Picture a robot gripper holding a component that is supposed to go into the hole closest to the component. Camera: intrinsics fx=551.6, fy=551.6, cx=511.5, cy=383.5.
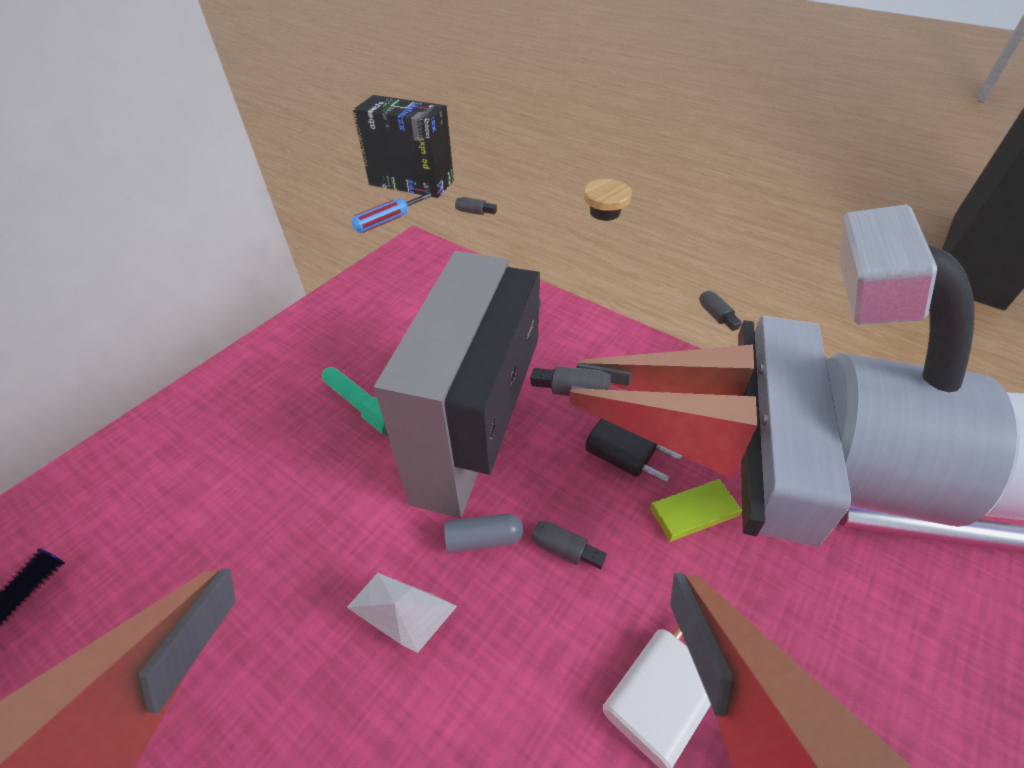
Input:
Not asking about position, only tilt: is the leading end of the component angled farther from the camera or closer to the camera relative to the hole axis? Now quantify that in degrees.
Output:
5 degrees farther

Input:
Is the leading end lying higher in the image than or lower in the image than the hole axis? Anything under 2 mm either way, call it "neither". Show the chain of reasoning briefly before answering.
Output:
Leading end at [532, 377], hole at [513, 375]
Gap along the axis ≈ 10.3 mm
Pushed straight in, it lands at [513, 374]
Its miss has a component of 1.2 px up in the image
Scale that way ≈ 1.87 px/mm
Offset = 1.2 / 1.87 = 0.6 mm
Answer: neither

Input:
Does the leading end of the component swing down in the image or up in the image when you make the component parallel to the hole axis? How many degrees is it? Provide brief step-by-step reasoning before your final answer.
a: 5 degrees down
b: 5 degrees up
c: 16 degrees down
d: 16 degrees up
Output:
Leading end at [532, 377]
30 mm back along its center line: [588, 383]
If it were straight, that would be at [588, 388]
The difference has a component of 4.8 px up in the image
At about 1.92 px/mm, that's 4.8 / 1.92 = 2.5 mm
Its rear end leans asin(2.5 / 30) = 5° that way, so its leading end points down in the image
Answer: b
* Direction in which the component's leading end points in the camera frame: [-0.95, -0.10, 0.28]
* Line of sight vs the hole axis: 79 degrees
